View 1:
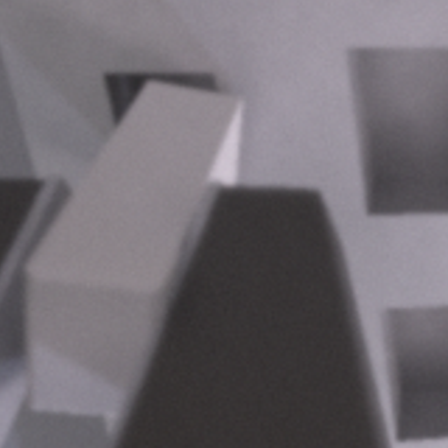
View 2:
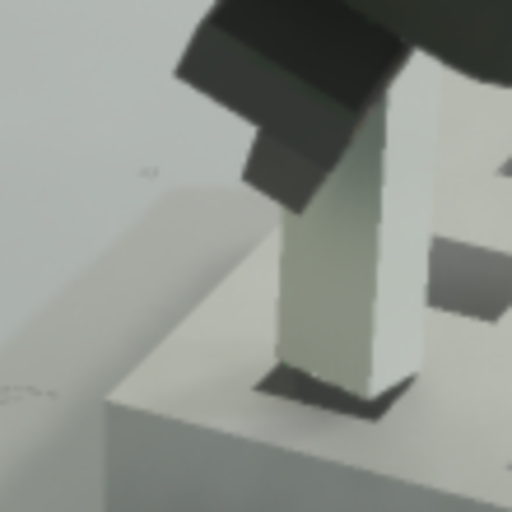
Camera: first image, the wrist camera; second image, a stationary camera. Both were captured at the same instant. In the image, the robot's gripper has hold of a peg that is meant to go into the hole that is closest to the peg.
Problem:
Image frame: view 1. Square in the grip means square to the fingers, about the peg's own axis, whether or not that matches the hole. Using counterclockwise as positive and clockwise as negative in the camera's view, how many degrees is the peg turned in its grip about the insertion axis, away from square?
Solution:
-14°

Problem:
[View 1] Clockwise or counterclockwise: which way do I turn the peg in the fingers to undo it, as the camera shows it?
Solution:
counterclockwise

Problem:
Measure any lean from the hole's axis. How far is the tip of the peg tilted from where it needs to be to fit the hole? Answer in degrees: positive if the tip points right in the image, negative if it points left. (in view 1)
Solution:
-2°

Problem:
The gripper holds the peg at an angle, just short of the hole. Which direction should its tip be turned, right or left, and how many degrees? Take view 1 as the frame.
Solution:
Right, 2 degrees

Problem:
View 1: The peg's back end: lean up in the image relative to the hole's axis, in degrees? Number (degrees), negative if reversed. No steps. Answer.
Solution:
-1

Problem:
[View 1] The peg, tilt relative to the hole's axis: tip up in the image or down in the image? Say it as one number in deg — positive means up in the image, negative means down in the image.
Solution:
1

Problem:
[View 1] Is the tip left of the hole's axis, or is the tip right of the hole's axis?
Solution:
Right

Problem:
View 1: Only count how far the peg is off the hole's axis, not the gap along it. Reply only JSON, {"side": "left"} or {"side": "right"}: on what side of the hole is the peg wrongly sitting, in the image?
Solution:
{"side": "right"}

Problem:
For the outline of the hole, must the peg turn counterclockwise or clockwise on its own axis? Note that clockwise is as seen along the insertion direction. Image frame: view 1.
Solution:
Counterclockwise

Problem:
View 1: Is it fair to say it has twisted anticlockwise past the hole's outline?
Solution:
No
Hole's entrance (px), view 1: [172, 136]
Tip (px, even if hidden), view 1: [193, 142]
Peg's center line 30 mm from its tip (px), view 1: [113, 307]
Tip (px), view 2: [347, 368]
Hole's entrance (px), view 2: [335, 382]
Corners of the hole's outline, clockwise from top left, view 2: [296, 343], [419, 375], [376, 423], [251, 390]
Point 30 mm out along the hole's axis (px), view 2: [344, 58]
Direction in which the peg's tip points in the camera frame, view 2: [-0.06, 0.91, 0.42]
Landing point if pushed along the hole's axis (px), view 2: [347, 374]
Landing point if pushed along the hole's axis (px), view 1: [195, 139]

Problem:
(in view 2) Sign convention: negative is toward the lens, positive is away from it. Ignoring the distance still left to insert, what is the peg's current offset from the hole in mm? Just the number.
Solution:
1

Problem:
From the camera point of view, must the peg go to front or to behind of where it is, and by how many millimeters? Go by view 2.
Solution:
To front, 1 mm
